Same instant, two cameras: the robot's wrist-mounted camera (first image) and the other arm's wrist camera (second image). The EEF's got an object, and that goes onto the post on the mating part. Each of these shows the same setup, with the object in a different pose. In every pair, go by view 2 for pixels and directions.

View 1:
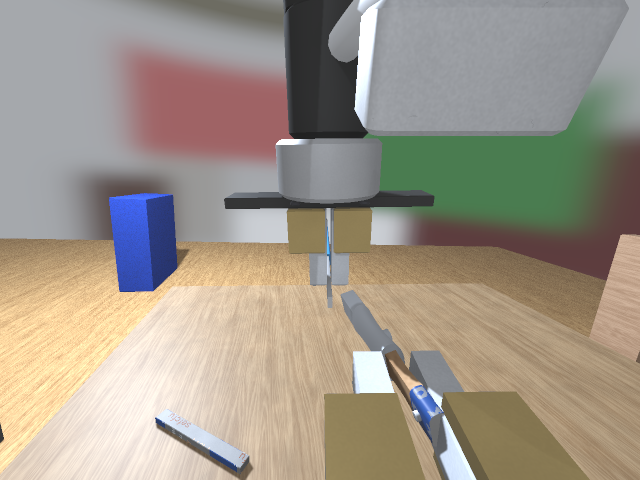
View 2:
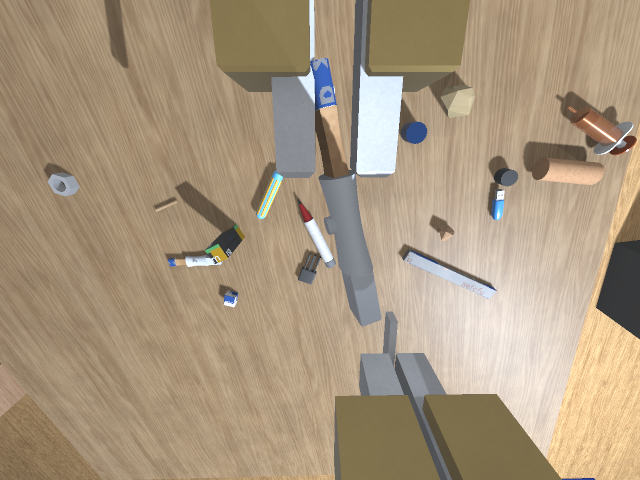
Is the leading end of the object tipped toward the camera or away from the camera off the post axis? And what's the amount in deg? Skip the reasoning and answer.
Away, 9°
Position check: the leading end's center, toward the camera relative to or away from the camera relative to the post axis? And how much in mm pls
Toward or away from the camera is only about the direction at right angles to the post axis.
Toward, 5.1 mm
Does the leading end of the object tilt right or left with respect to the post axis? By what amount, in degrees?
Right, 11°
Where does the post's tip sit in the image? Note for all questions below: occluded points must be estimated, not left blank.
(391, 316)
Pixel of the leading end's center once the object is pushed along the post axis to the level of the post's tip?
(364, 320)

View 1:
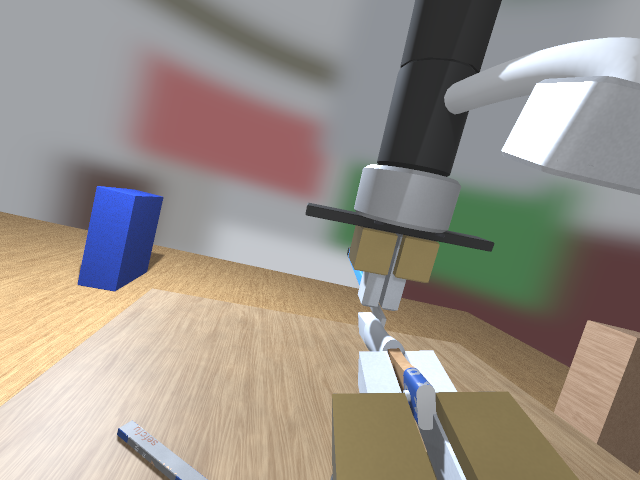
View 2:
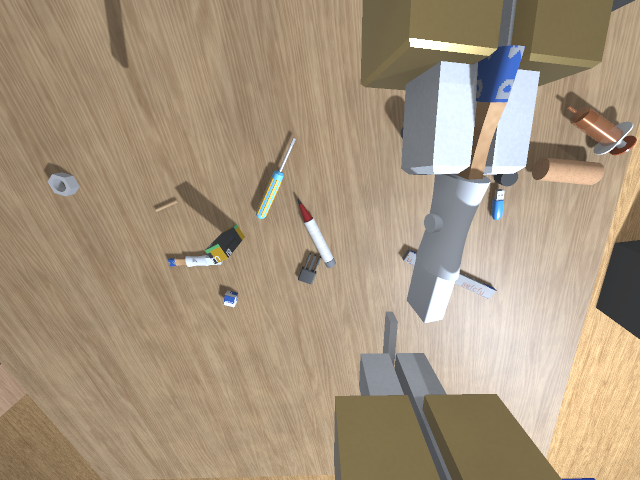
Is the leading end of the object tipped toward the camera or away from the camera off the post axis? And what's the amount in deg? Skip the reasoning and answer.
Away, 13°
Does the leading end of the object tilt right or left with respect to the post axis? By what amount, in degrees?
Left, 6°
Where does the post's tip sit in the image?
(391, 316)
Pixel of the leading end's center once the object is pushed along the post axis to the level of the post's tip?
(422, 317)

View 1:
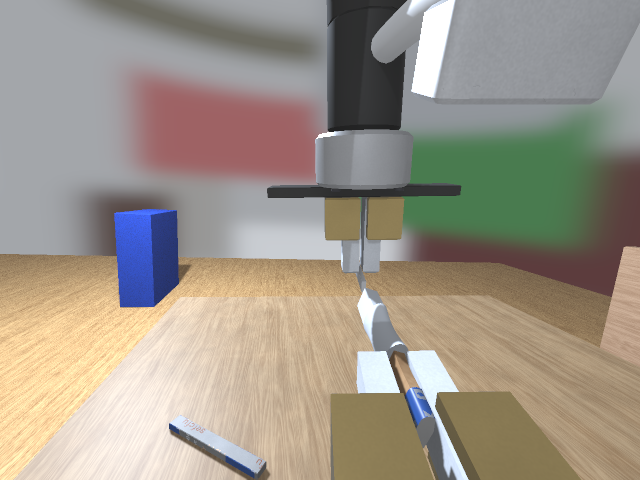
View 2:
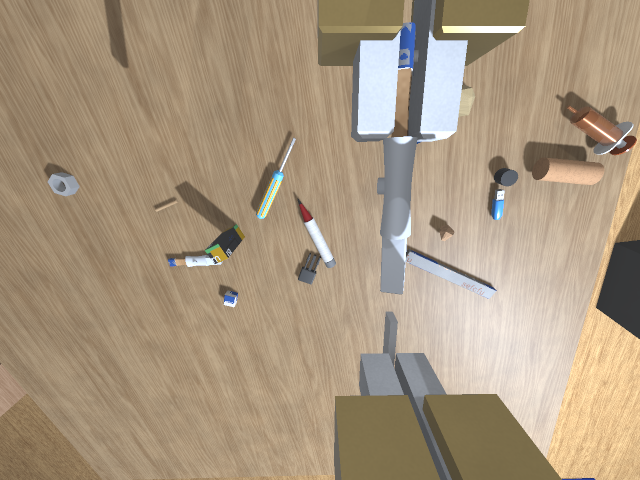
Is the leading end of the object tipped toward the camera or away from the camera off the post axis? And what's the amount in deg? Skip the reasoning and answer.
Away, 2°
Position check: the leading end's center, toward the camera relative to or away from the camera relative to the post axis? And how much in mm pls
Away, 1.2 mm
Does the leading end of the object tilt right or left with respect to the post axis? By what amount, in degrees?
Right, 1°
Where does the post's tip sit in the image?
(391, 316)
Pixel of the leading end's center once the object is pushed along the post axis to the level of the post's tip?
(390, 314)

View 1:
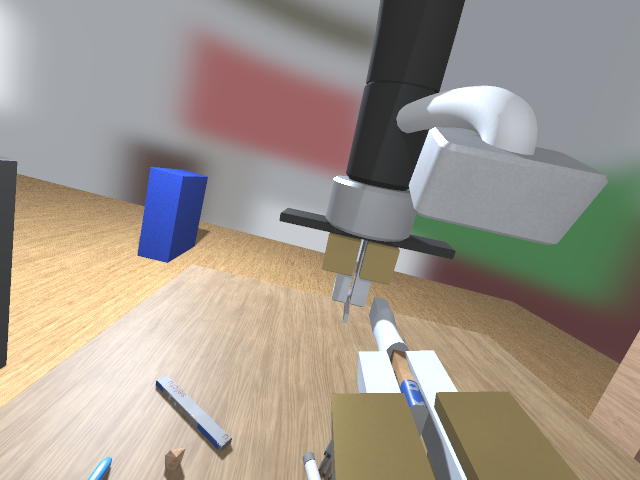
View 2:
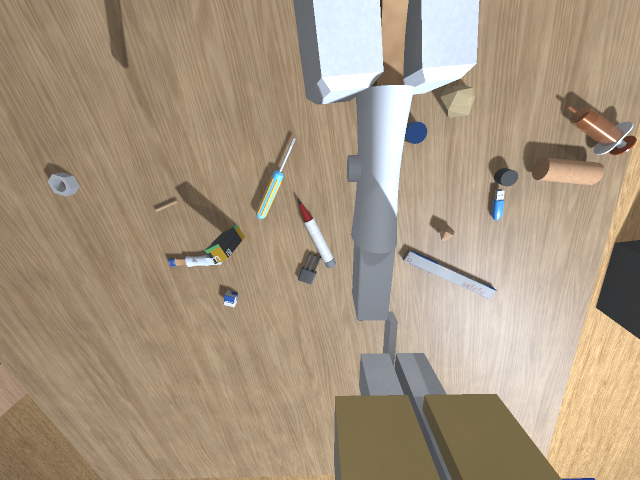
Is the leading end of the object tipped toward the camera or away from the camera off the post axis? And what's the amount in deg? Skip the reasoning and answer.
Away, 9°
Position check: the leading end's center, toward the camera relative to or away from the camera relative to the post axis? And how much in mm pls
Toward, 26.8 mm
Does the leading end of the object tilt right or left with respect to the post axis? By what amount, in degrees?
Left, 1°
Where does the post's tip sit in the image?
(391, 316)
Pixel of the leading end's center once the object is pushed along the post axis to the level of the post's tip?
(365, 363)

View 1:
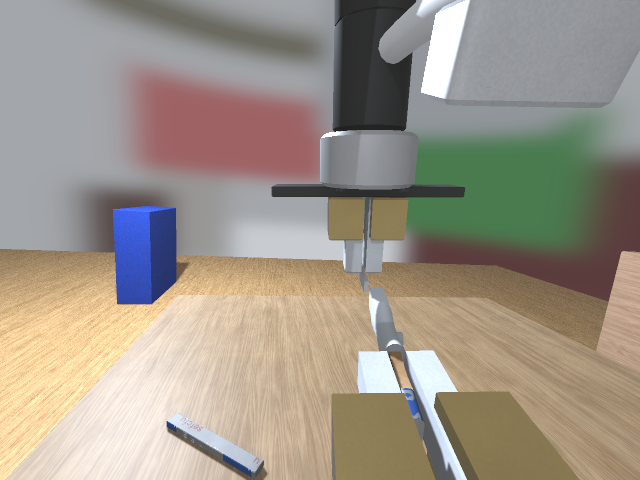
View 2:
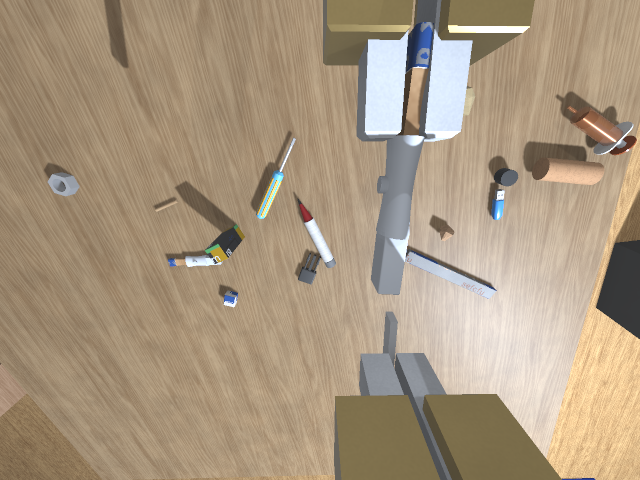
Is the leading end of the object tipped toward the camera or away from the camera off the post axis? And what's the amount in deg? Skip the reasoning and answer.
Toward, 1°
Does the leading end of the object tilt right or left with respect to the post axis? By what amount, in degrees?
Left, 4°
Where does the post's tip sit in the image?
(391, 316)
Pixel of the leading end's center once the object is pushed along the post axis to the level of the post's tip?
(382, 316)

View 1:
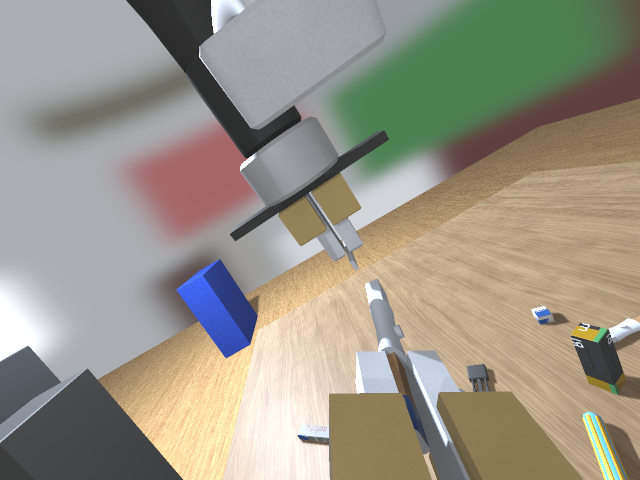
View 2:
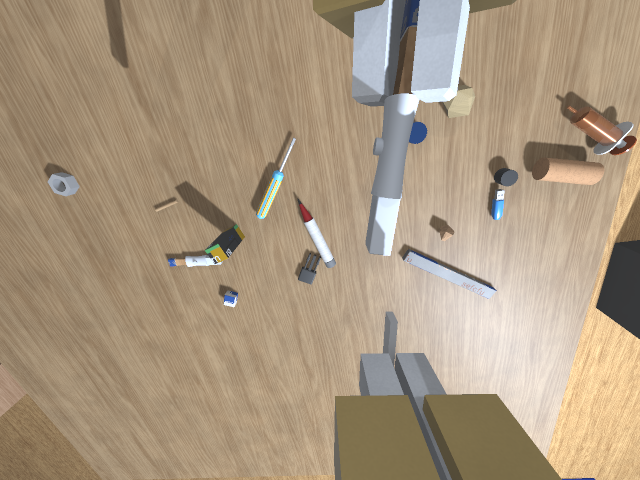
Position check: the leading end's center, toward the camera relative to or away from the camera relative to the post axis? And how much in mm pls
Away, 5.1 mm
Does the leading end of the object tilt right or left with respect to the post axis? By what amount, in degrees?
Left, 6°
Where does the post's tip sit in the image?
(391, 316)
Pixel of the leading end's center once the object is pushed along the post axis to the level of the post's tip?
(373, 307)
